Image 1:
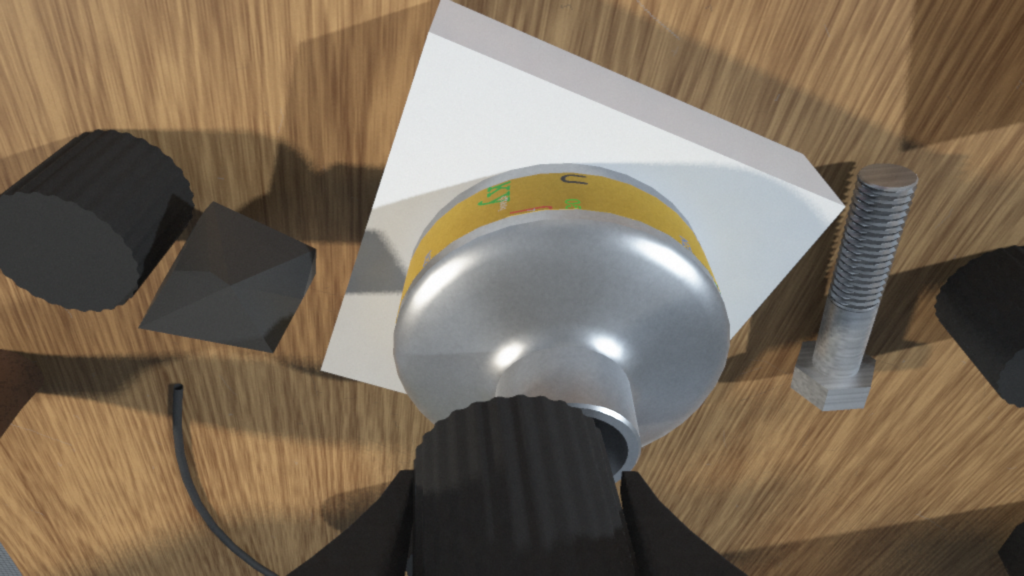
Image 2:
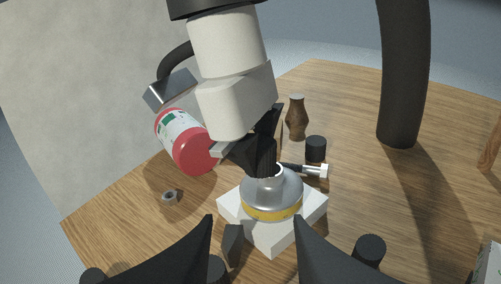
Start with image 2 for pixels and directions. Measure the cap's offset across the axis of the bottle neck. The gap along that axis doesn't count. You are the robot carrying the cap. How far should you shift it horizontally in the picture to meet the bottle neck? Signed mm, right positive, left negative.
+9.8 mm
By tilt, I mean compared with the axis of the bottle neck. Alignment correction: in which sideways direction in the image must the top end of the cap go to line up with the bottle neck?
Left
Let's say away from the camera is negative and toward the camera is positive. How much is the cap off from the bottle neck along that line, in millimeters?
+6.0 mm
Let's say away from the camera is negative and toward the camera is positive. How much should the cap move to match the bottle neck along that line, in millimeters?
-6.0 mm
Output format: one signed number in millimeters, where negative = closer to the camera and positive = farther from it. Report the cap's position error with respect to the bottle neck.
-6.0
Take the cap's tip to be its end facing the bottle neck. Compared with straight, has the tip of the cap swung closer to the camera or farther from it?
closer
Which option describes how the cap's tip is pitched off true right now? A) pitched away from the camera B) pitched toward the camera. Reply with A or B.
B
